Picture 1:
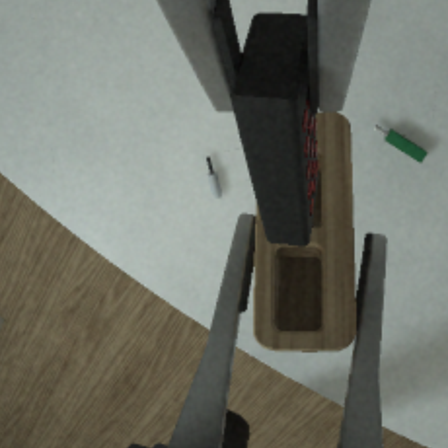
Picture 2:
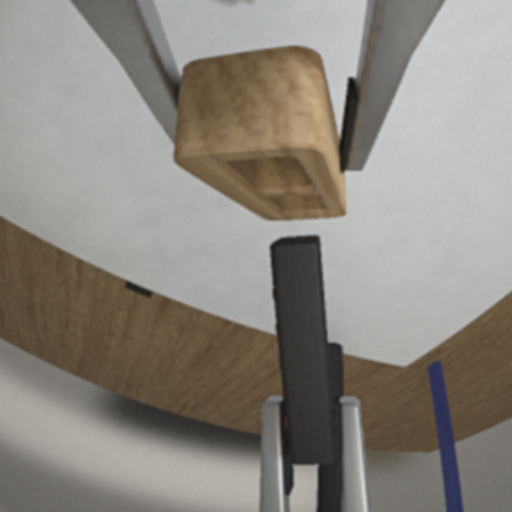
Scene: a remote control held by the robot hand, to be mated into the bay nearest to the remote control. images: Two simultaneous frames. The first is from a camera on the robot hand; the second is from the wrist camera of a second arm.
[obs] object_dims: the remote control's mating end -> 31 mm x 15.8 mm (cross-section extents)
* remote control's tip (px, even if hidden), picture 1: (293, 208)
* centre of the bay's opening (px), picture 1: (298, 186)
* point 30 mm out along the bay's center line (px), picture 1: (295, 158)
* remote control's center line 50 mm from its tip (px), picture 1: (282, 128)
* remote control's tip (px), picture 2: (296, 238)
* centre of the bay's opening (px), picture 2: (298, 205)
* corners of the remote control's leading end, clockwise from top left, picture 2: (271, 242), (281, 236), (317, 234), (316, 239)
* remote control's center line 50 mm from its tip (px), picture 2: (308, 373)
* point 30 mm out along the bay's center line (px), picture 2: (300, 284)
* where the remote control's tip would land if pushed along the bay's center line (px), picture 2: (295, 198)
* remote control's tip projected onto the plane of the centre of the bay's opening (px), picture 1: (295, 218)
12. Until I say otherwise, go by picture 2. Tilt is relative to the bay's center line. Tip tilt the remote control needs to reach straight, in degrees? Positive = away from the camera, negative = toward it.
+9.9°
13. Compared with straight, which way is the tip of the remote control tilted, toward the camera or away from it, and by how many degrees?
Toward the camera, 9.9°
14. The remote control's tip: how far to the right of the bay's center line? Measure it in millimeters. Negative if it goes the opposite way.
-0.9
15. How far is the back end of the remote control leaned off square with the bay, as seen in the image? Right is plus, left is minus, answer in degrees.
2.8°
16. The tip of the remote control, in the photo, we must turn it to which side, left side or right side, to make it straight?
right
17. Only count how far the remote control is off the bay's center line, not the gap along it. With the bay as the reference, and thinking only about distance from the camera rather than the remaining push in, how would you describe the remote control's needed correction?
Further from the camera
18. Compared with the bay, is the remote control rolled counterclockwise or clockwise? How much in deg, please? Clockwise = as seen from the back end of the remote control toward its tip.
clockwise, 6.3 degrees
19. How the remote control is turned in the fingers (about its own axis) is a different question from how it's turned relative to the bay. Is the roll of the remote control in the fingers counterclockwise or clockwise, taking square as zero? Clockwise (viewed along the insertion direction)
clockwise
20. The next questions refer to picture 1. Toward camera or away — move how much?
12.9 mm away from the camera.
